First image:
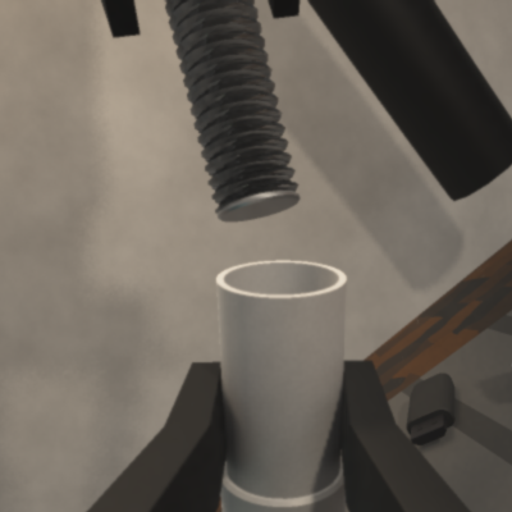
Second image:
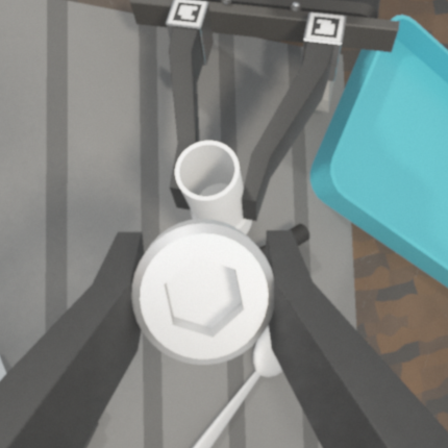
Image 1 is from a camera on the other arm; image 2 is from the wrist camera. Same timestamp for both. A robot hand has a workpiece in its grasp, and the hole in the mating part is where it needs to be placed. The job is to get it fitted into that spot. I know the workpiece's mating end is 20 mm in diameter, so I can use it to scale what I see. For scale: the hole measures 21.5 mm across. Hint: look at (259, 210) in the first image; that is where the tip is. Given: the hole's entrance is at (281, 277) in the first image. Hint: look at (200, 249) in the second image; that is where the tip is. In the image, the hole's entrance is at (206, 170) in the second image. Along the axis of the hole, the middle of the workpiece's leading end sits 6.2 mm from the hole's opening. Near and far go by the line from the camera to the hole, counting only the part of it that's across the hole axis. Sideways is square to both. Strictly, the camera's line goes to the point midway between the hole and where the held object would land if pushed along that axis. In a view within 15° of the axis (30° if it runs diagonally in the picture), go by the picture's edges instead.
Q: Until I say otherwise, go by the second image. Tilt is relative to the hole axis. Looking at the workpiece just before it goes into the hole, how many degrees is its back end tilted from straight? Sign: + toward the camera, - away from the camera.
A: +25°
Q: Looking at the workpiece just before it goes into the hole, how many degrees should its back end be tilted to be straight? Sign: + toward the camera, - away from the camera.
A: -25°
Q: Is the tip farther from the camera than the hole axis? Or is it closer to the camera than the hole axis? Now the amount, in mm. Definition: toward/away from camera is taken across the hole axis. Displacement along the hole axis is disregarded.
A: closer, 30 mm
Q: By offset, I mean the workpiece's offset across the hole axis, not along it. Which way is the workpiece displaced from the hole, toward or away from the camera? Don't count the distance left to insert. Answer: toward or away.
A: toward
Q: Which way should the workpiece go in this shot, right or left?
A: It should go right.
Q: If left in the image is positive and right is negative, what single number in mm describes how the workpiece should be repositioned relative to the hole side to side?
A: -14 mm
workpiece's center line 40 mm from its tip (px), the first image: (216, 31)
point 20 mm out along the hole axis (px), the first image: (280, 164)
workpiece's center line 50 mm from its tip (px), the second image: (202, 277)
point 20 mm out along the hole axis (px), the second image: (198, 146)
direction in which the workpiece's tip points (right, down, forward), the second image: [-0.05, -0.10, 0.99]
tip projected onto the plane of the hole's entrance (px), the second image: (202, 254)
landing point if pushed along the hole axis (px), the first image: (260, 237)
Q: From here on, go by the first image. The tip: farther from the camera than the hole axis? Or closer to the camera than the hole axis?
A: farther
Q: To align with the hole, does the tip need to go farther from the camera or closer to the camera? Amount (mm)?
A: closer, 32 mm
